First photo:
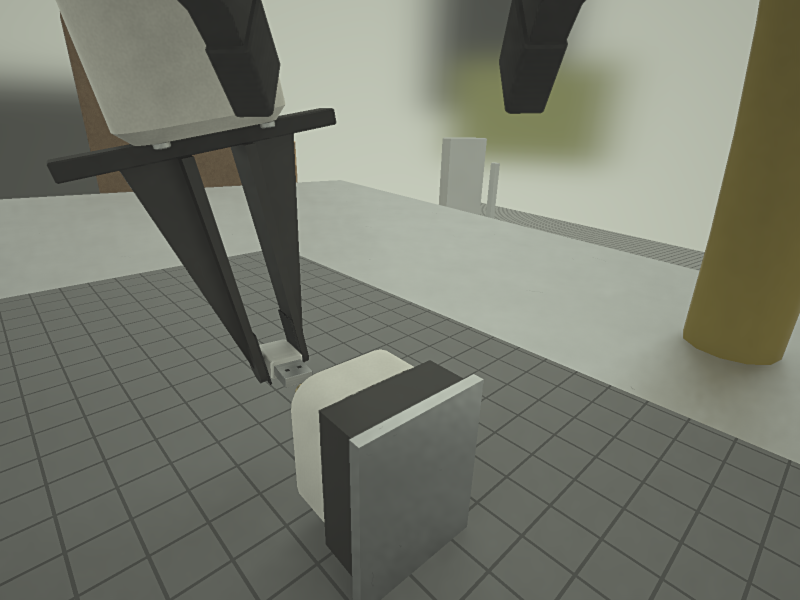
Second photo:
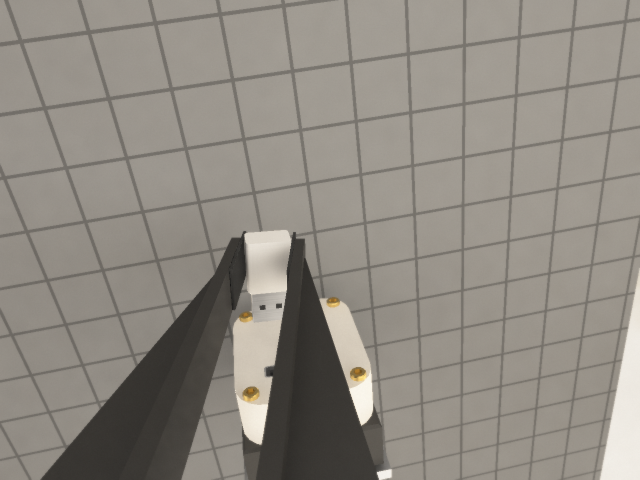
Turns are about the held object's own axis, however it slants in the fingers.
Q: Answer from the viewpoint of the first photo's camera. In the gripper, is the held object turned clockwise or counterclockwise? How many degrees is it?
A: Clockwise, 13°
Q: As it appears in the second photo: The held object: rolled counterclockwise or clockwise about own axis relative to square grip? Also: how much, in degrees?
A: Counterclockwise, 13°
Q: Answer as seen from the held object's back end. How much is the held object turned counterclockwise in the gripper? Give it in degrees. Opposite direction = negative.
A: 13
